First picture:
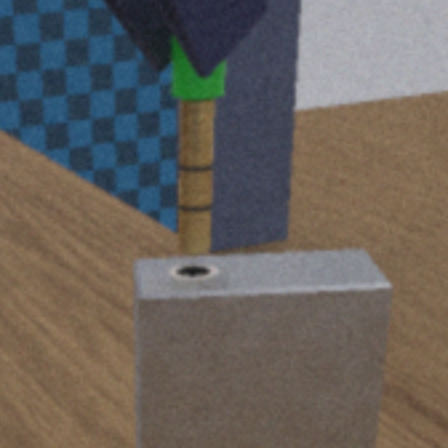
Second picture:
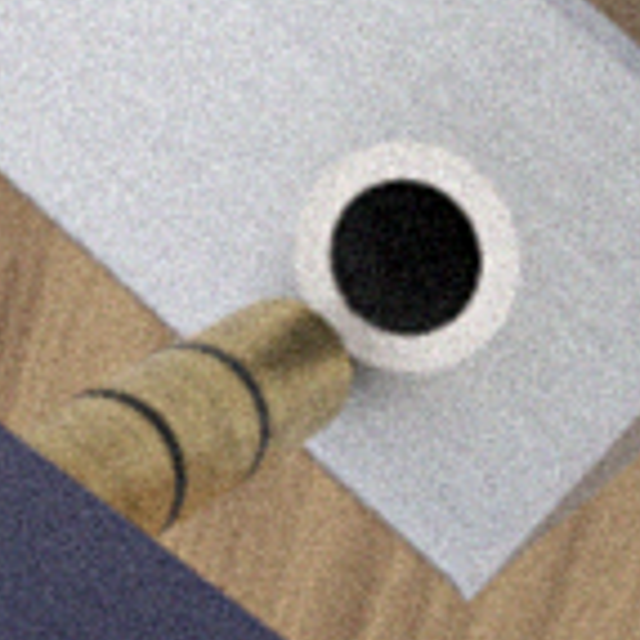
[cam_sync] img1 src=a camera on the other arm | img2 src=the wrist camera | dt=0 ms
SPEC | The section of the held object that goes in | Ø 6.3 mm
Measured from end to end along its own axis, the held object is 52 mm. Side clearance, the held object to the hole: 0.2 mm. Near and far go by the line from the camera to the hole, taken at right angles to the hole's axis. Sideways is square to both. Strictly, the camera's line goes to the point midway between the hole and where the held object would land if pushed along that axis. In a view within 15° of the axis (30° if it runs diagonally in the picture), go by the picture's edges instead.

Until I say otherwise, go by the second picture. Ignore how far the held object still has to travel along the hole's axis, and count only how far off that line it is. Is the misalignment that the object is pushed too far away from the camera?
Yes
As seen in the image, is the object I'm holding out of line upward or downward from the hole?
downward
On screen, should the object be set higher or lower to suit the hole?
higher
